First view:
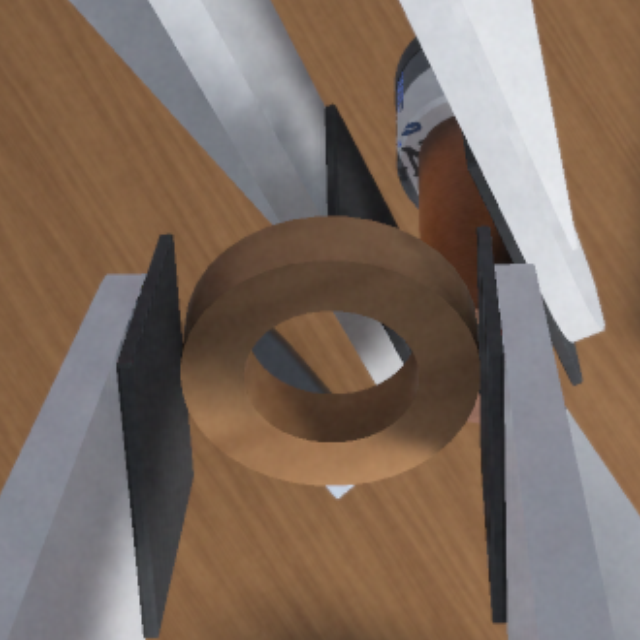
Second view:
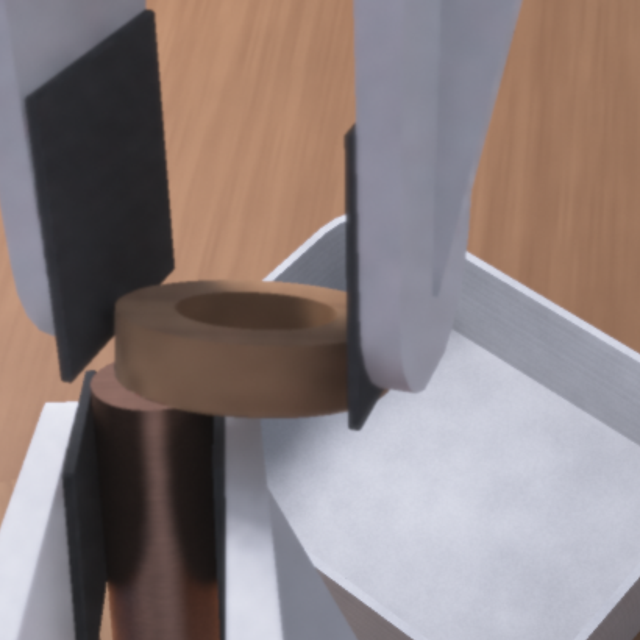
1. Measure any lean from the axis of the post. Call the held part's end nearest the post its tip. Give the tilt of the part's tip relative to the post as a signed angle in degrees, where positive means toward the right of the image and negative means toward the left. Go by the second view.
-4°
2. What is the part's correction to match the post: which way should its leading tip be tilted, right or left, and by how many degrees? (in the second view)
Right, 4 degrees
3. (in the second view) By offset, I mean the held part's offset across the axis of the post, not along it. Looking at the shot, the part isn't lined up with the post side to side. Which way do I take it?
Left
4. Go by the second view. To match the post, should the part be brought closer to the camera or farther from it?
Farther
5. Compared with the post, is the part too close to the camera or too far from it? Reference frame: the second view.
Too close
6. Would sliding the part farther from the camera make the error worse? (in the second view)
No
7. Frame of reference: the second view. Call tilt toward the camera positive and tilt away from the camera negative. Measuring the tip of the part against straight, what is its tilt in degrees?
+11°
